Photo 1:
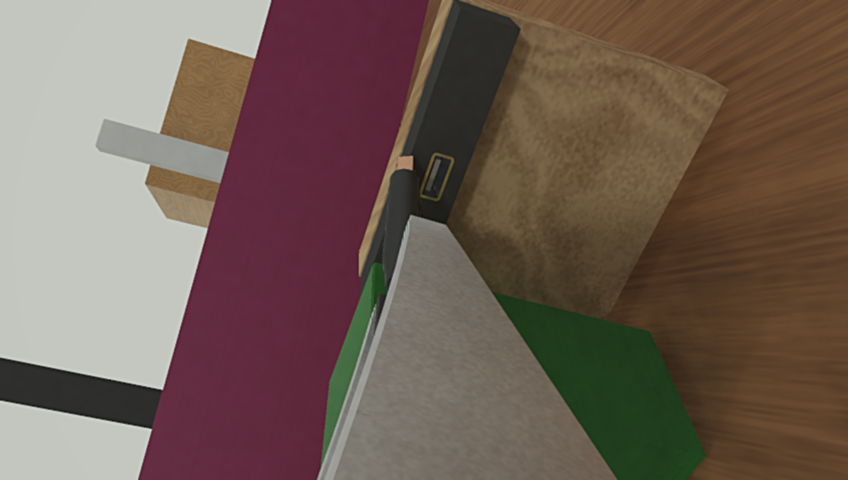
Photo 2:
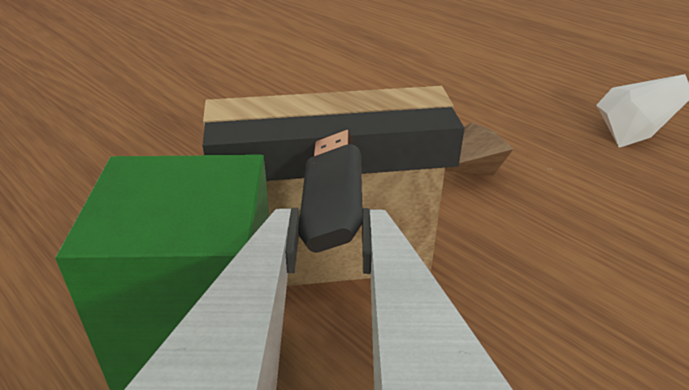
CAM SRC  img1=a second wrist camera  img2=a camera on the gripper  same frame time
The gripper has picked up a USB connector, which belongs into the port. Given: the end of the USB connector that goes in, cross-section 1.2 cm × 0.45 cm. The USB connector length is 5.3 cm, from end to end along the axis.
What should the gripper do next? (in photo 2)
Swing the USB connector's tail end 7.7 deg to the right and 3.6 deg away from the viewer, pivoting on its leading end. Twist it 23.4 deg clockwise, as seen from its tail end. Shift the USB connector 8 mm away from the viewer. Then push it straight in.
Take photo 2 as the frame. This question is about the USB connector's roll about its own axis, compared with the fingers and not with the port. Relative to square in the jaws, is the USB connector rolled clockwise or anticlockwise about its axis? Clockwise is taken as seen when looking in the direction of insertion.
anticlockwise
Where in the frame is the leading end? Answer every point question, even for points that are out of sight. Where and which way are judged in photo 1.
[407, 175]
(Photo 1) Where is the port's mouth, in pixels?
[436, 177]
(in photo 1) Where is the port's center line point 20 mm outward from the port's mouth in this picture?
[443, 208]
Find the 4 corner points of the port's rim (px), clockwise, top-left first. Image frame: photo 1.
[435, 154], [451, 159], [437, 198], [421, 194]
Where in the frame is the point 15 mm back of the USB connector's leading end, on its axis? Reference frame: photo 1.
[406, 204]
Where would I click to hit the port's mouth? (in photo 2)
[337, 158]
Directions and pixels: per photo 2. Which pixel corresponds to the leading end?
[334, 140]
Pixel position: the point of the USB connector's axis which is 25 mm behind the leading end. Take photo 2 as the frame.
[332, 182]
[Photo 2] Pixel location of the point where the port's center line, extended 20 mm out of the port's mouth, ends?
[345, 192]
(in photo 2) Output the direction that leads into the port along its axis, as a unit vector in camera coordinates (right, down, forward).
[-0.13, -0.60, 0.79]
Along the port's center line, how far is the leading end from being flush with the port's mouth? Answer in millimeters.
1 mm
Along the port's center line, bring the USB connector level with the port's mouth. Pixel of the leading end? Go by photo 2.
[333, 138]
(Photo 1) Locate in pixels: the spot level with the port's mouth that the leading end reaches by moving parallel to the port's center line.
[407, 173]
